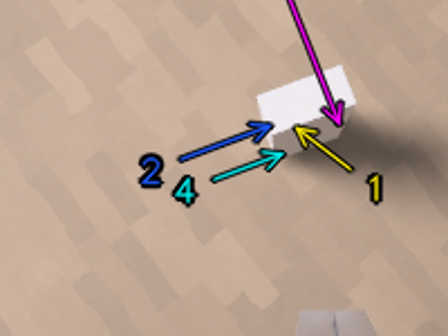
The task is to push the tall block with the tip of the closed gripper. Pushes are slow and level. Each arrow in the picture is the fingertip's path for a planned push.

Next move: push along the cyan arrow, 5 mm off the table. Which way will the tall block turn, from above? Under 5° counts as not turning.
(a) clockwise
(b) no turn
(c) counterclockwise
c
